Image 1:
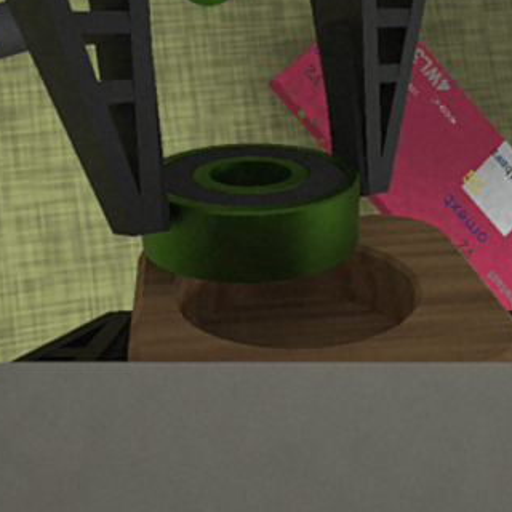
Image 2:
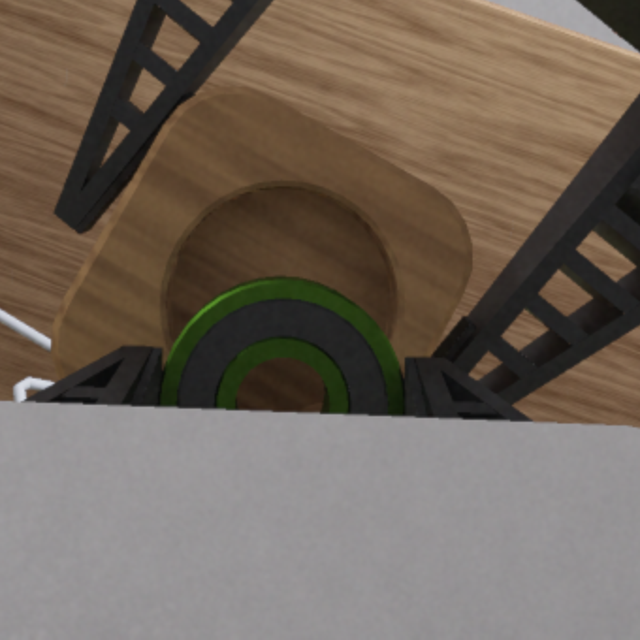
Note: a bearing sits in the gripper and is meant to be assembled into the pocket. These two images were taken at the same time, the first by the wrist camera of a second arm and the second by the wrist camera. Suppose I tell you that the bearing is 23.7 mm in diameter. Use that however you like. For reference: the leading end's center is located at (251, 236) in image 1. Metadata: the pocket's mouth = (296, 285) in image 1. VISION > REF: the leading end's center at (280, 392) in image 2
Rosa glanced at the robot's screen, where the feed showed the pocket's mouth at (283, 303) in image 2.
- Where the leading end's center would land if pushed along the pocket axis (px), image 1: (251, 256)
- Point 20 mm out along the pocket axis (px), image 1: (297, 96)
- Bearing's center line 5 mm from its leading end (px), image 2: (281, 401)
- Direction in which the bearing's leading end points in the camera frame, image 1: [-0.02, 0.96, 0.27]
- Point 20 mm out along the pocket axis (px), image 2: (291, 320)
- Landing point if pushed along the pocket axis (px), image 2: (279, 389)
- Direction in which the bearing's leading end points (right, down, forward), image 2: [-0.05, 0.09, 0.99]
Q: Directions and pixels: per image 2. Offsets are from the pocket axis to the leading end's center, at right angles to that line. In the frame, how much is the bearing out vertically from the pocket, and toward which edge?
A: 8.9 mm, toward the bottom edge
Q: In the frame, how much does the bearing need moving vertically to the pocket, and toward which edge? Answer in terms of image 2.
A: 8.9 mm, toward the top edge
